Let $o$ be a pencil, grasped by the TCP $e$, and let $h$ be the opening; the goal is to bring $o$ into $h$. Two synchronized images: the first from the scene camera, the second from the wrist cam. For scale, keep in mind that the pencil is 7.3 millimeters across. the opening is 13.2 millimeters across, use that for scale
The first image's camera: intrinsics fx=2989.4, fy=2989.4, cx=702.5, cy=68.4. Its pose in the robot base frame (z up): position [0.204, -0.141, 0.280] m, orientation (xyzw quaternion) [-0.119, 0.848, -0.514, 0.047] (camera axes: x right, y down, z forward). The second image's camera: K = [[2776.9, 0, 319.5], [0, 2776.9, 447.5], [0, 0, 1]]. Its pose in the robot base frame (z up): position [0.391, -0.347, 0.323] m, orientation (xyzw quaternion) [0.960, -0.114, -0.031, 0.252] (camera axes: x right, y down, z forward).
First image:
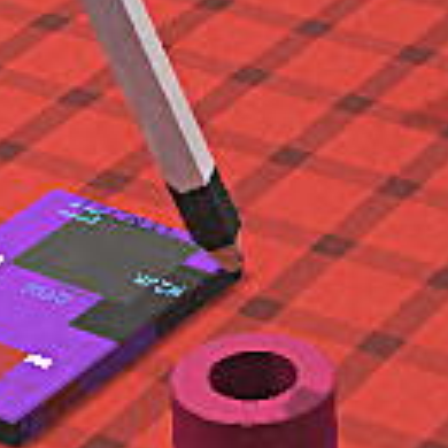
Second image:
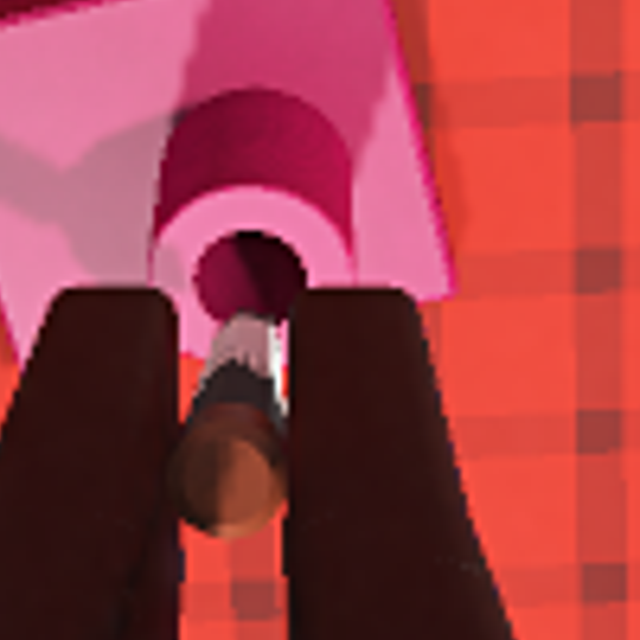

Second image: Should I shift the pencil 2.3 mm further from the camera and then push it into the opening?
No. Tilt the pencil's rear end 23.5° further from the camera, pivoting on its leading end. Then make that move, and guide it straight in.
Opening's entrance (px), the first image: (253, 375)
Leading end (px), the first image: (238, 278)
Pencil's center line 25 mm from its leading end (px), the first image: (187, 167)
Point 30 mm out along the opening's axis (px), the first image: (247, 199)
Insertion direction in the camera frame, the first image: [-0.04, 0.88, 0.47]
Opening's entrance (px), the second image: (250, 281)
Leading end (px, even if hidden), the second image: (249, 334)
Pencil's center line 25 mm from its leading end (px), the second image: (247, 350)
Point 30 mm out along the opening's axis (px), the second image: (243, 405)
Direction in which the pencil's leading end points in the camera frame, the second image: [-0.02, -0.10, 0.99]
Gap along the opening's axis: 17.9 mm
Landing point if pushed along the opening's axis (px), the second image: (253, 264)
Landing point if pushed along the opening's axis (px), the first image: (241, 382)
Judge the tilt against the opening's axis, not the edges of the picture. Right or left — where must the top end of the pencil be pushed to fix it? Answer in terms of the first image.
It must be pushed to the right.
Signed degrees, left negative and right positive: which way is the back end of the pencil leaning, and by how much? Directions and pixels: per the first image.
-14.7°
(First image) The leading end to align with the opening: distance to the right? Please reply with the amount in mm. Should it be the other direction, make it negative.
+1.7
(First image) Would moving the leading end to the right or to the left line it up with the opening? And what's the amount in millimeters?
1.7 mm right
